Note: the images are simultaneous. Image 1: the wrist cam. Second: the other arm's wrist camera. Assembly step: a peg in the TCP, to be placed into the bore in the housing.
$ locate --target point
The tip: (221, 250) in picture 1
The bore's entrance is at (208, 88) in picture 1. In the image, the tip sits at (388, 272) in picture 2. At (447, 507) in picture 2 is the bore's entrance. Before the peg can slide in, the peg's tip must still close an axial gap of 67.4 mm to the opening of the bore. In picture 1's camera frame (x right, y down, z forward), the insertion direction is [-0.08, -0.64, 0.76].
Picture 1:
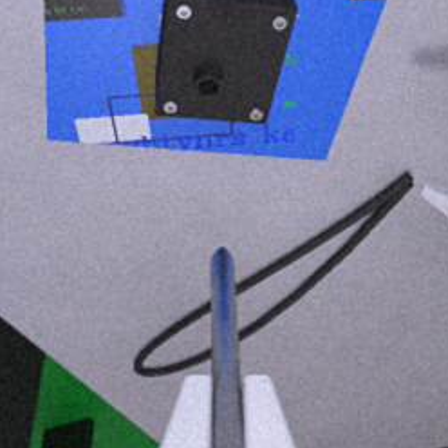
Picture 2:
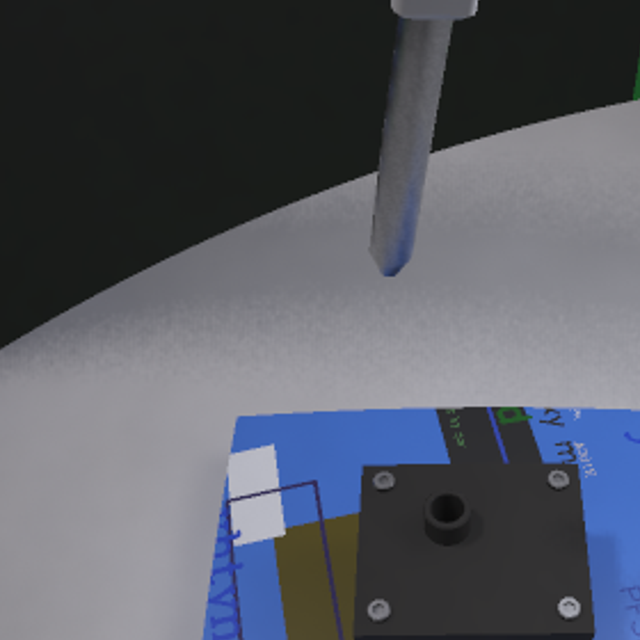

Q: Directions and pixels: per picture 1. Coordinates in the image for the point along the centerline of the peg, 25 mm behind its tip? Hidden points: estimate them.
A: (224, 319)
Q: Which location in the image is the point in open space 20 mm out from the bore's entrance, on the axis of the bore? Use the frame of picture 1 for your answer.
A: (211, 123)
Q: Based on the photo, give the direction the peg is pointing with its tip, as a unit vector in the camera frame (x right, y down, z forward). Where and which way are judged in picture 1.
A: [-0.03, -0.50, 0.87]
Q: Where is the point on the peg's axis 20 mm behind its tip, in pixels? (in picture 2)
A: (404, 156)
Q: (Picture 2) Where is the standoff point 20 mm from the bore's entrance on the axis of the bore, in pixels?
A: (445, 453)
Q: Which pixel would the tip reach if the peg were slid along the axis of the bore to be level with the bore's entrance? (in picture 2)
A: (412, 512)
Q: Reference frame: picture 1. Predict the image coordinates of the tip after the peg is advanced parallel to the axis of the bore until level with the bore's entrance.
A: (208, 105)
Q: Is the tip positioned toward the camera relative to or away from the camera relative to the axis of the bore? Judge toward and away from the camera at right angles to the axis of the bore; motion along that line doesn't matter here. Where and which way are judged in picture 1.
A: Away
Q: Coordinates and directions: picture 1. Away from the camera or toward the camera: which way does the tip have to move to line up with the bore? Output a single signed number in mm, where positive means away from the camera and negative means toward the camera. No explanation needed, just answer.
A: -7.6
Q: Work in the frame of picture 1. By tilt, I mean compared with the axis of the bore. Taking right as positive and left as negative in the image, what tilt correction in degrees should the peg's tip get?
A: -2°
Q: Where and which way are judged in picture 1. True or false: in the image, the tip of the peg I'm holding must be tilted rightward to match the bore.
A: False
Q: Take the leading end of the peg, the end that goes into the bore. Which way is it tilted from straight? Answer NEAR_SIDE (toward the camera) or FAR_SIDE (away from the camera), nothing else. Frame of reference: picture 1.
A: FAR_SIDE
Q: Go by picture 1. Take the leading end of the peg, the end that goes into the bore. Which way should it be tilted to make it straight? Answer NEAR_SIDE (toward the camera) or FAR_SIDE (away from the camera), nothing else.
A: NEAR_SIDE
